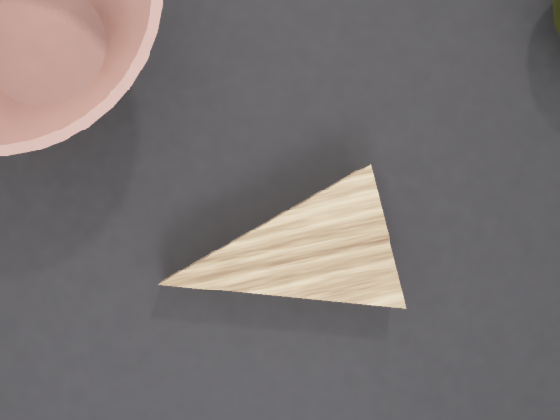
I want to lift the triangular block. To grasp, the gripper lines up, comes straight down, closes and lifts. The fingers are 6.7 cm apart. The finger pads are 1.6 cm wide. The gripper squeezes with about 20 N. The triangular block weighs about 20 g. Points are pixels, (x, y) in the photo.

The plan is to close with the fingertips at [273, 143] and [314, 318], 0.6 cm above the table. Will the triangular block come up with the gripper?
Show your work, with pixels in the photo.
Way in: clear.
The fingers overlap it by 0.9 cm from their tips.
Width at the pads: 3.7 cm
Once gripped, the pads press on it about 15° from head-on.
Weight: about 20 g
Center of mass: [307, 250], 0.3 cm horizontally from the middle of where it's gripped
The pads can hold that.
Answer: Yes.
